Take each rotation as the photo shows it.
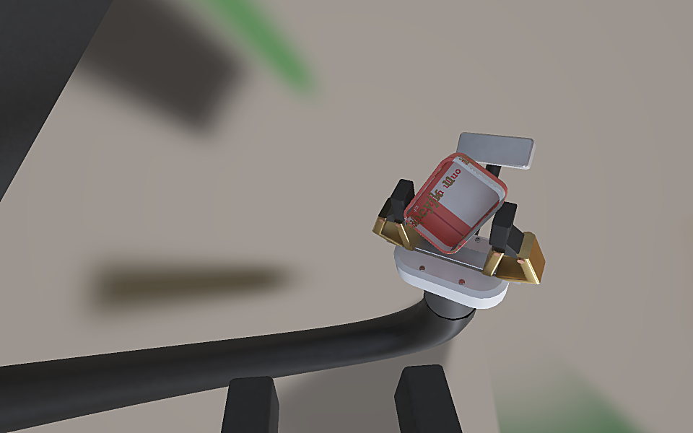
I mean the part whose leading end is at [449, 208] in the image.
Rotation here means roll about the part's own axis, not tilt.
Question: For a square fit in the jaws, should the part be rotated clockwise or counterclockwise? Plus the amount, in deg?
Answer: 27.3° counterclockwise
